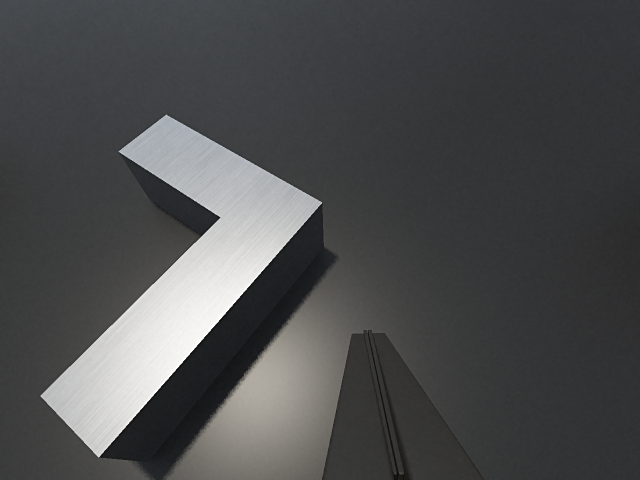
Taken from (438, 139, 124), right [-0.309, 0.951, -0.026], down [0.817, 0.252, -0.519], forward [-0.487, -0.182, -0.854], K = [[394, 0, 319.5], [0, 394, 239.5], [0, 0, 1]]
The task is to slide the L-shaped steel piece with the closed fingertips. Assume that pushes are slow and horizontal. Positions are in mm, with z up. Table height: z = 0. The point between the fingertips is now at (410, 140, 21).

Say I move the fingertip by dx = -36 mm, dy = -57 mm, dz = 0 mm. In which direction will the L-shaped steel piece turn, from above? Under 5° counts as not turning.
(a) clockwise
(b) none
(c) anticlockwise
c

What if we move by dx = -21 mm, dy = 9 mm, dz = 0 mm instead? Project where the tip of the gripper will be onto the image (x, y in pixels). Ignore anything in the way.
(418, 298)
